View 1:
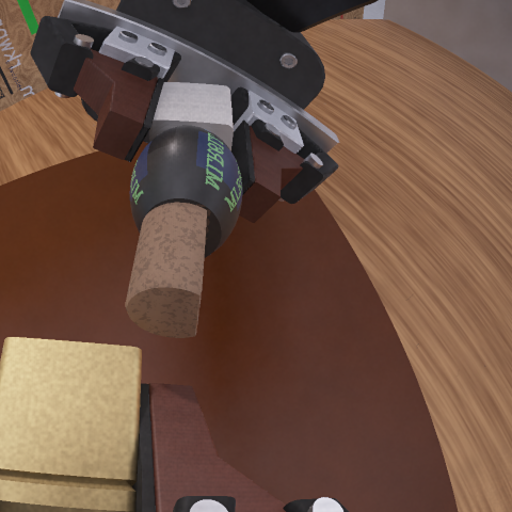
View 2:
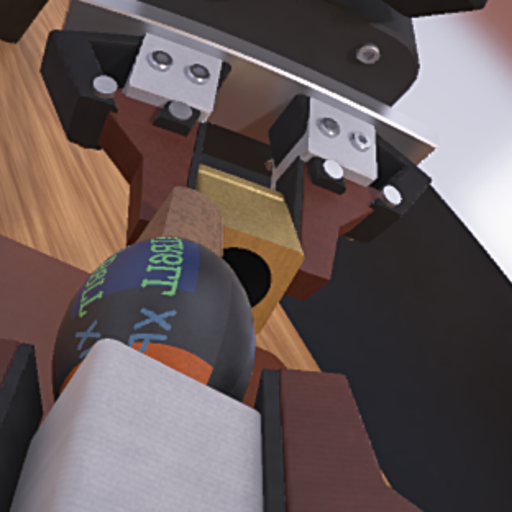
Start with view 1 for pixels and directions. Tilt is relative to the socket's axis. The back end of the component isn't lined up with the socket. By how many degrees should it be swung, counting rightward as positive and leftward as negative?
-6°

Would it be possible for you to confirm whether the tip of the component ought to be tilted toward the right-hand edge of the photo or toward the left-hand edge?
It ought to be tilted toward the right-hand edge.

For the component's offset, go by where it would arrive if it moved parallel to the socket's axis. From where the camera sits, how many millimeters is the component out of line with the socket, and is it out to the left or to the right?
14.6 mm, to the right

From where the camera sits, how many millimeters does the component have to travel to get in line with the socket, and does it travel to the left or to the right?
14.6 mm, to the left

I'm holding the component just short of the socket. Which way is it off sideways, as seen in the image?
Right.

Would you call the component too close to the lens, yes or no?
Yes
